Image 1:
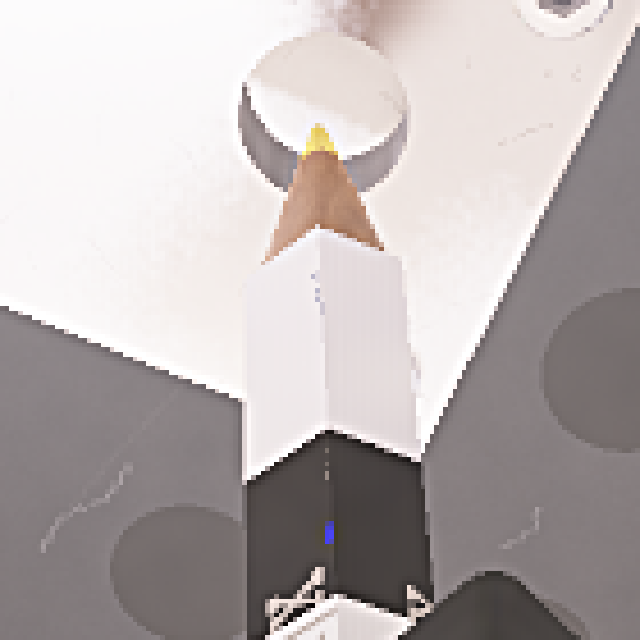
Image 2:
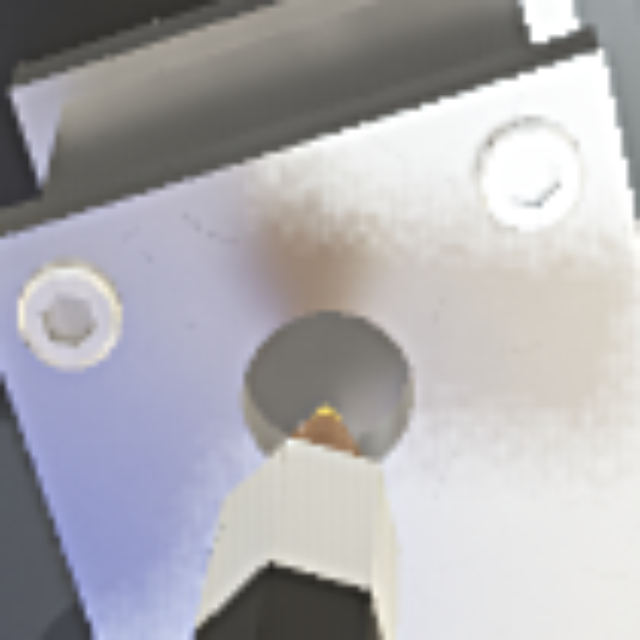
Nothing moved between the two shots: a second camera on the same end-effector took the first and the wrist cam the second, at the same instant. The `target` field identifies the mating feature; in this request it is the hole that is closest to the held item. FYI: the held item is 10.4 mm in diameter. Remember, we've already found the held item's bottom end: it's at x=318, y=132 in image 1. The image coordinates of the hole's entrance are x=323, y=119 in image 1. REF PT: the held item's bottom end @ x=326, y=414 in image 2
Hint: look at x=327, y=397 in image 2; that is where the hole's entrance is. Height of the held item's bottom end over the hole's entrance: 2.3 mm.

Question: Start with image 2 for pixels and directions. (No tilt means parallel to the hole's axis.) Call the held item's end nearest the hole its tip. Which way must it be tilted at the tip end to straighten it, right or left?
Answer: left
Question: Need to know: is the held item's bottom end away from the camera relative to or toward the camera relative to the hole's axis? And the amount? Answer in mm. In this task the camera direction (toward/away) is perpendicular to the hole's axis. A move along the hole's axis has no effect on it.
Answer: away, 0.2 mm
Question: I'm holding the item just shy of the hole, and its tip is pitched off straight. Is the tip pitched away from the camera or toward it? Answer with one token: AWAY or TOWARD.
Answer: AWAY
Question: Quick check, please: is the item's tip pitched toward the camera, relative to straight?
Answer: No
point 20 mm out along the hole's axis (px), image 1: x=298, y=273
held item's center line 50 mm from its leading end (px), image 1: x=343, y=605
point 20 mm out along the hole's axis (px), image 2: x=331, y=525
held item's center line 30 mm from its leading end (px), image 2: x=305, y=575
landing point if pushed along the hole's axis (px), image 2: x=326, y=401
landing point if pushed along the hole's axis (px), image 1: x=321, y=116
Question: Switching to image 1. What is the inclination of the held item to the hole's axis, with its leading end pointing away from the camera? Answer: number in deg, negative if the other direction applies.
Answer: 0
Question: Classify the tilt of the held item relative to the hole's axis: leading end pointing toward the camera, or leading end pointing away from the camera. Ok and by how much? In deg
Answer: 0 degrees
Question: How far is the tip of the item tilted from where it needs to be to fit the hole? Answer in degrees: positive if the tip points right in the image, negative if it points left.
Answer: -6°
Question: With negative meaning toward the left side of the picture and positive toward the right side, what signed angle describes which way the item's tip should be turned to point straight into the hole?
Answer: +6°
